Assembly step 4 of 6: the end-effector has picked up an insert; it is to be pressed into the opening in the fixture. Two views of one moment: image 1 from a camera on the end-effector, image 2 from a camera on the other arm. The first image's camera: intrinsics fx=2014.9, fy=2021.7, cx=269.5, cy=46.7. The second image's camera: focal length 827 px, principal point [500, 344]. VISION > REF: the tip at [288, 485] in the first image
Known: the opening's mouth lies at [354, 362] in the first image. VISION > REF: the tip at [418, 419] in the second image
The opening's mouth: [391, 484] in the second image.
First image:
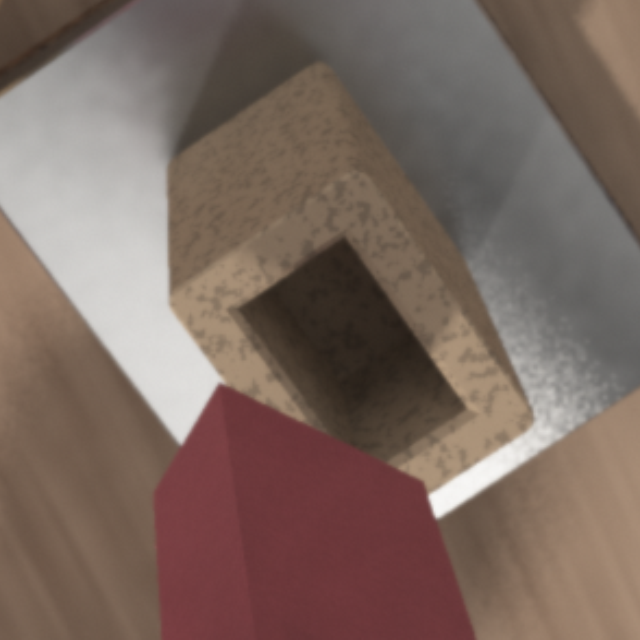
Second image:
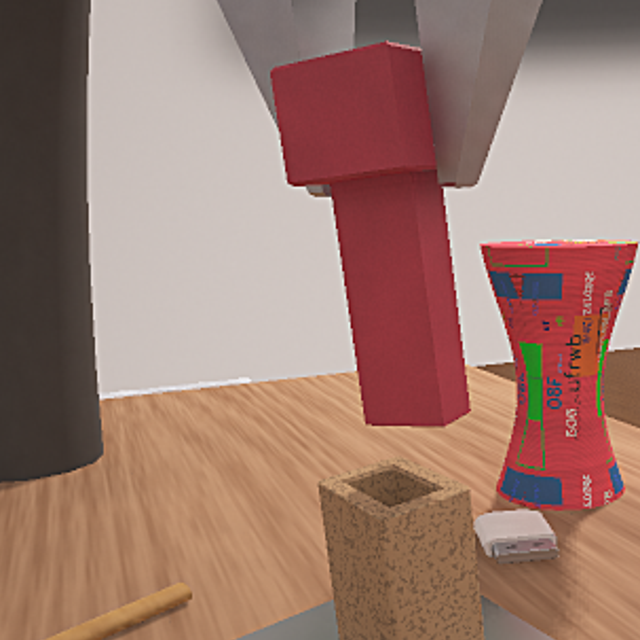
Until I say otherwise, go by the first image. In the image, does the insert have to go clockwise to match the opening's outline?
Yes.
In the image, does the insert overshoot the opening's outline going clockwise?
No.
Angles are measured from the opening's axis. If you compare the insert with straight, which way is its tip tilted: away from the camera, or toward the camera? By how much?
Toward the camera, 2.5 degrees
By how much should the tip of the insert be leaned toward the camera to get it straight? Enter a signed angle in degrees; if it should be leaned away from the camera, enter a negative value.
-2.5°
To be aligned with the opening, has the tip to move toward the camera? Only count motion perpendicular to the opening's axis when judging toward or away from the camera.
yes
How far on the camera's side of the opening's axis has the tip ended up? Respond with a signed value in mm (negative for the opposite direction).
-6.2
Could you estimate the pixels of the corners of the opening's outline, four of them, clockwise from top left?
[237, 311], [345, 239], [469, 412], [362, 481]
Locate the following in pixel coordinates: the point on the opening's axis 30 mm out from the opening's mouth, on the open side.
[382, 473]
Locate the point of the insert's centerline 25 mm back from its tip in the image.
[312, 606]
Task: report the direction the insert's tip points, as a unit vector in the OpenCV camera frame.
[-0.08, -0.26, 0.96]
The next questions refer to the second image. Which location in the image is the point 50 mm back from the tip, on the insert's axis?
[394, 240]
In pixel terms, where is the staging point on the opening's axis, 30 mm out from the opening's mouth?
[379, 378]
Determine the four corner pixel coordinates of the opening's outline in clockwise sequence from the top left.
[345, 480], [391, 465], [440, 488], [391, 505]
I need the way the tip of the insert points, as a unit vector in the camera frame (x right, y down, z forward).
[0.11, 0.98, 0.17]
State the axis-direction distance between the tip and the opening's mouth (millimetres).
15.4 mm
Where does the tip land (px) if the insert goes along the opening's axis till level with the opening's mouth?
[423, 470]
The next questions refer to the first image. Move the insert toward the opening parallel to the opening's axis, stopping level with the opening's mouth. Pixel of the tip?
[280, 427]
